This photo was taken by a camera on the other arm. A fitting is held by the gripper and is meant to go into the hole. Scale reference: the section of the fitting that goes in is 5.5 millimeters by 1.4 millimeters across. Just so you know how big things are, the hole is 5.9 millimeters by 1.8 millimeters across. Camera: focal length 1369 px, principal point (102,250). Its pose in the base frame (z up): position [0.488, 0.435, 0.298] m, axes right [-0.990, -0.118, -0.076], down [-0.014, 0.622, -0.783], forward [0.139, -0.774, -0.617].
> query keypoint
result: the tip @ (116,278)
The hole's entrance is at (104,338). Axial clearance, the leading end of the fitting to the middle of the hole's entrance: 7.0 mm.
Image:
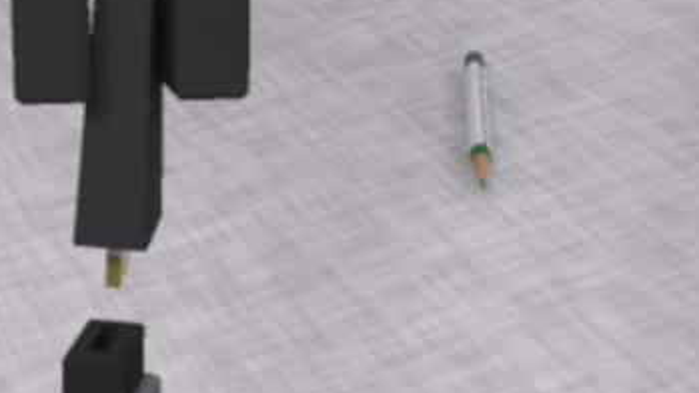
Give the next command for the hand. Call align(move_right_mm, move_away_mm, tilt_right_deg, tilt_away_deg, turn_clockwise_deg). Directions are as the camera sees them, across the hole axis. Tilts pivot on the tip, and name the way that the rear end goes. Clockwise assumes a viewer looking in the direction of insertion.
align(-1.2, 1.7, -3, -2, 5)

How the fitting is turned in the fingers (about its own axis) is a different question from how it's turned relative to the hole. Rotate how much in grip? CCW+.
+13°

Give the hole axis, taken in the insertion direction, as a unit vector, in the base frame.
[0.03, 0.32, -0.95]

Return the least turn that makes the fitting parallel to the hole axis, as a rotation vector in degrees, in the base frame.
[-2, 2, 1]

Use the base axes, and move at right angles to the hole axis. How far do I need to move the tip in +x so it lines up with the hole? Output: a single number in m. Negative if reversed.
0.001

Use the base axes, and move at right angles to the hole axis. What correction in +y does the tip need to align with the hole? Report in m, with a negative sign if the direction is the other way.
-0.001

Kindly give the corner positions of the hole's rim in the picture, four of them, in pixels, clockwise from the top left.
(102,326), (120,327), (106,351), (87,349)

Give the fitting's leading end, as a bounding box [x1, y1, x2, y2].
[105, 269, 128, 289]

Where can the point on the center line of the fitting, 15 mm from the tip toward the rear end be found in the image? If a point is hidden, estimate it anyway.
(124,125)

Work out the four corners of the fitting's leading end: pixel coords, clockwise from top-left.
(113,269), (128,270), (119,289), (105,287)

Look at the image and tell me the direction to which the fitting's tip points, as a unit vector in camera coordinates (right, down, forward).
[-0.04, 0.95, 0.32]

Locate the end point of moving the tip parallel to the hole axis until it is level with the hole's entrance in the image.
(116,345)
